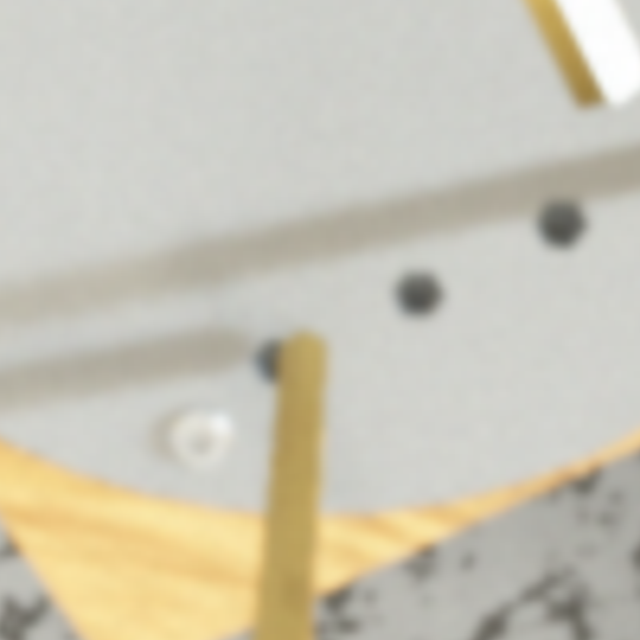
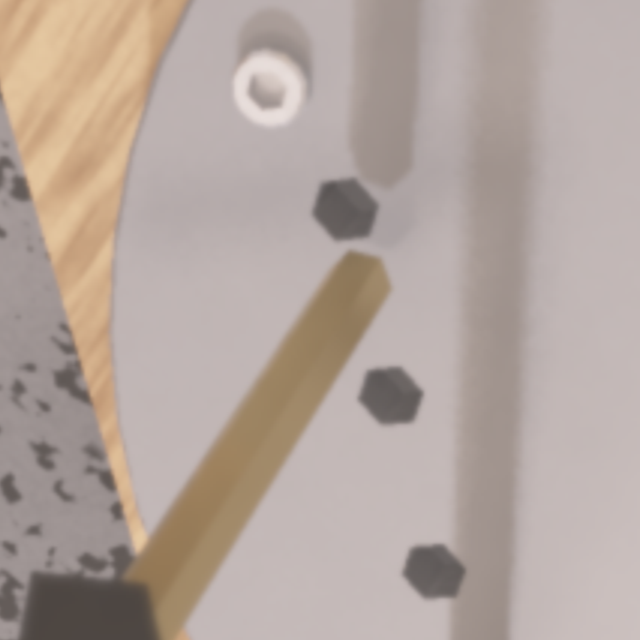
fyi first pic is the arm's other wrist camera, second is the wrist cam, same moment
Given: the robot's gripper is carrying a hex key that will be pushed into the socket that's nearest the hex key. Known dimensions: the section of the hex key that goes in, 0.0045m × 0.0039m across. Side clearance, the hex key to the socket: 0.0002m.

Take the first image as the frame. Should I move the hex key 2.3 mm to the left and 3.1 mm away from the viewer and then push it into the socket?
No. Tilt the hex key's back end 2.8° away from the viewer, pivoting on its tip. Turn it 23.8° anticlockwise, as seen from its back end. Then make that move, and guide it straight in.
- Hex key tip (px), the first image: [305, 351]
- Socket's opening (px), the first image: [278, 362]
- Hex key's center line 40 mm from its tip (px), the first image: [287, 573]
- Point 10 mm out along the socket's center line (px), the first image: [277, 416]
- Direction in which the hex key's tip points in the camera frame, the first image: [0.00, -0.51, 0.86]
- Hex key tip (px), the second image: [360, 279]
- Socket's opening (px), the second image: [345, 209]
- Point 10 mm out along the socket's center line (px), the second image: [297, 267]
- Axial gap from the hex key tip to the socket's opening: 3.9 mm
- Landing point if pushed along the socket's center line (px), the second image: [378, 256]
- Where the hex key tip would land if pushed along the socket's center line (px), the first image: [305, 331]

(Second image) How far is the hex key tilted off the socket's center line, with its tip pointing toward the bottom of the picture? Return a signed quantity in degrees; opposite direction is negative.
1.1
